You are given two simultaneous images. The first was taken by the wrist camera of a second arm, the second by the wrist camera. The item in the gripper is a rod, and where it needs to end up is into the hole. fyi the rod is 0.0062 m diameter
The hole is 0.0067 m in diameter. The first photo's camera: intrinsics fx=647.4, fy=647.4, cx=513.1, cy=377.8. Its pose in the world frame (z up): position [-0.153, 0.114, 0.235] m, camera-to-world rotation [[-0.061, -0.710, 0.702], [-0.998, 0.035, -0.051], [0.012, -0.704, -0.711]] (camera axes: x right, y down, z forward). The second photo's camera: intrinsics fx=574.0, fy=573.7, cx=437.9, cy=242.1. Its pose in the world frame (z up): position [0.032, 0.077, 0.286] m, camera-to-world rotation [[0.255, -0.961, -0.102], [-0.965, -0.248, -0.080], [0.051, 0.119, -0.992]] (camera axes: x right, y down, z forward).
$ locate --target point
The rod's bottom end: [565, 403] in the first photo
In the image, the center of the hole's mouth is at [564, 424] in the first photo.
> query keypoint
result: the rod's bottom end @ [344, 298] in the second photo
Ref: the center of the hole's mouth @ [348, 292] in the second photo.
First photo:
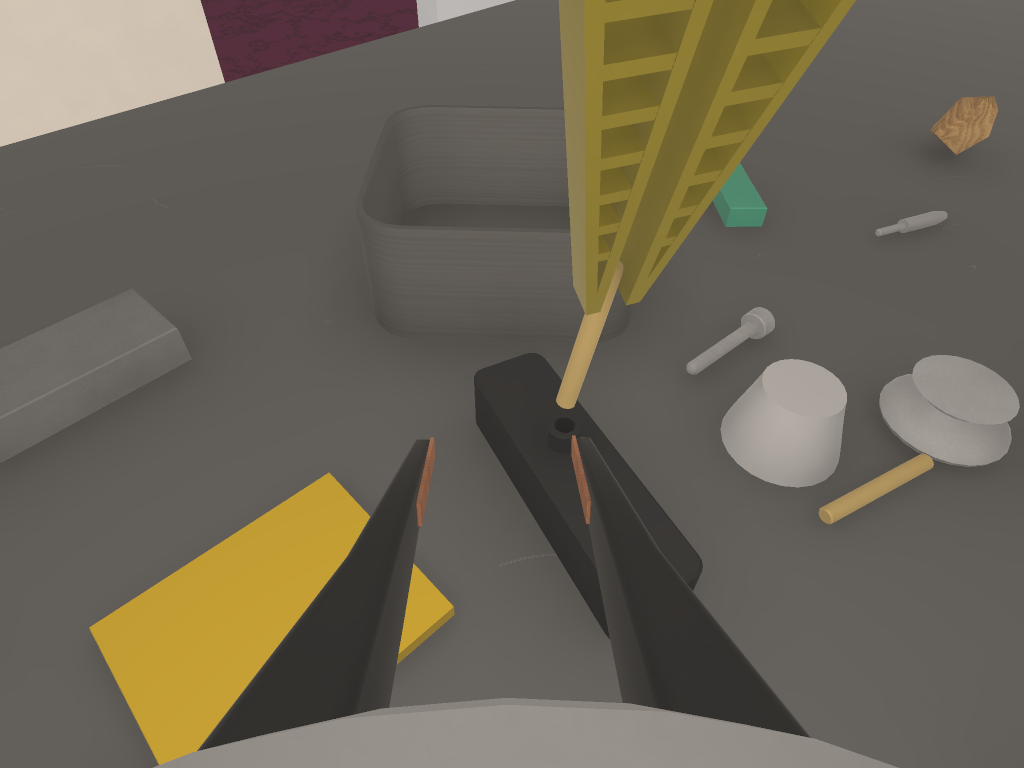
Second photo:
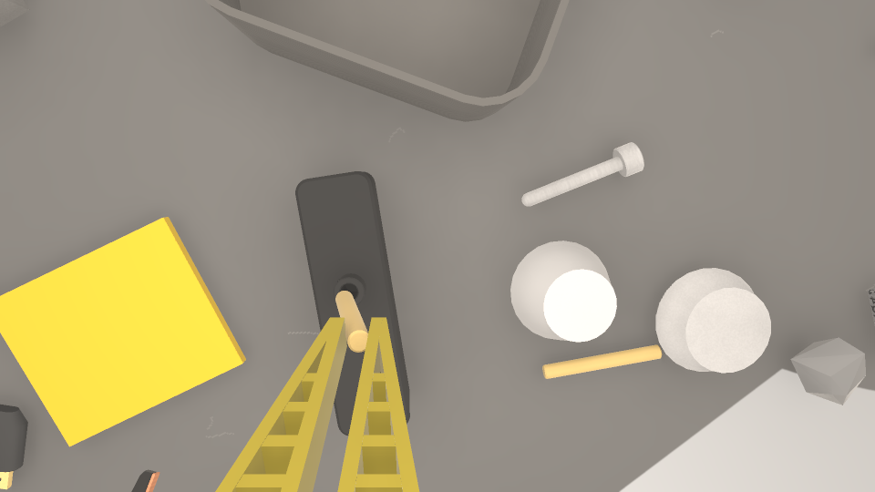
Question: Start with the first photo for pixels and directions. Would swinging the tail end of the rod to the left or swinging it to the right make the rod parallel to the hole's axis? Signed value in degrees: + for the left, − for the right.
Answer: 10
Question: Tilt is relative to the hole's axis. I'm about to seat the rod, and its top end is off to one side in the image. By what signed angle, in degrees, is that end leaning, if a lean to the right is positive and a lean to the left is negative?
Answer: 10°
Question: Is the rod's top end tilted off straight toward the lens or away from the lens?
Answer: Away from the lens, 4 degrees.
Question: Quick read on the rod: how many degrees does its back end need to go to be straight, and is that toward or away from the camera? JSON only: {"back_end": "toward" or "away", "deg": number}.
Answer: {"back_end": "toward", "deg": 4}
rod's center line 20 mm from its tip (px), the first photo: [581, 355]
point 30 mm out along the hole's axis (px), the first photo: [571, 357]
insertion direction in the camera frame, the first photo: [-0.01, 0.70, 0.71]
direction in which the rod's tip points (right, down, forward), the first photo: [-0.19, 0.72, 0.66]
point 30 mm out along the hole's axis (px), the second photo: [339, 311]
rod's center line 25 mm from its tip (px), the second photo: [350, 316]
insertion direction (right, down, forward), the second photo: [-0.05, -0.12, 0.99]
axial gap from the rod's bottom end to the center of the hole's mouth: 10.4 mm
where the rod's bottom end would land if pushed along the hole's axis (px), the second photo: [347, 292]
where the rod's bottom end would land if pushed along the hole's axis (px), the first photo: [563, 424]
